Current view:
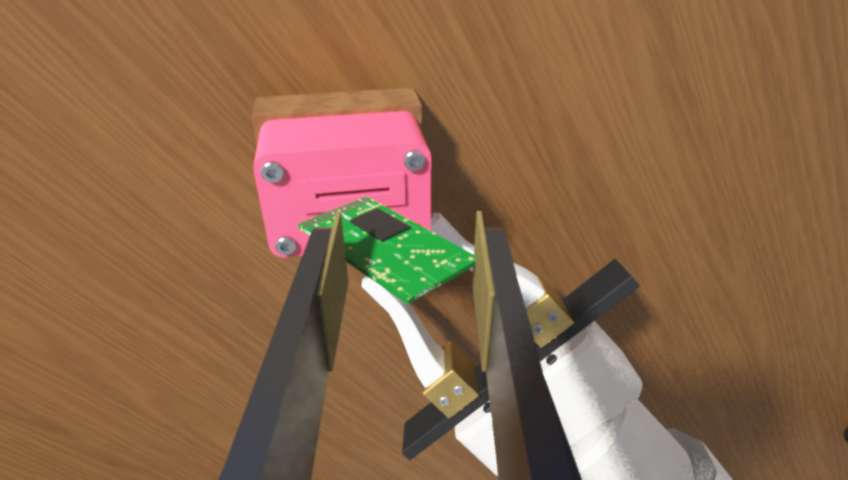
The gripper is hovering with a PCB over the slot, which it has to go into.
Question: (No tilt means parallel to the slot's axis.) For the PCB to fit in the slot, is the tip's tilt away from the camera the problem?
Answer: Yes
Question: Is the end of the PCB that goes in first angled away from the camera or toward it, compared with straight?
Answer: away
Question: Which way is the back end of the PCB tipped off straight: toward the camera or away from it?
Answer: The back end is tipped toward the camera.
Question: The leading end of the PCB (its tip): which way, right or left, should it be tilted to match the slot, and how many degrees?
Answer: Right, 32°
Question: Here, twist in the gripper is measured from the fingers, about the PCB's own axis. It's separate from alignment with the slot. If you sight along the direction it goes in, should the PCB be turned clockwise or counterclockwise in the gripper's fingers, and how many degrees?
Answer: Clockwise, 2 degrees
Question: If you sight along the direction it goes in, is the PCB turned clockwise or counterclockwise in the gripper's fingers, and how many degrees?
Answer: Counterclockwise, 2 degrees
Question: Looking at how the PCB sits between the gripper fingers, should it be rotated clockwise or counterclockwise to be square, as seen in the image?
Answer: Clockwise
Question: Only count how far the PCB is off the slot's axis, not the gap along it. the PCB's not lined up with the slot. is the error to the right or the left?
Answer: to the left
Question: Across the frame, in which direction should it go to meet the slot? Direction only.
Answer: right
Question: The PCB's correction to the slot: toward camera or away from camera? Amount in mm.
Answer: Away from camera, 4.8 mm.
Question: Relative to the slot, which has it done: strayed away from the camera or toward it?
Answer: toward
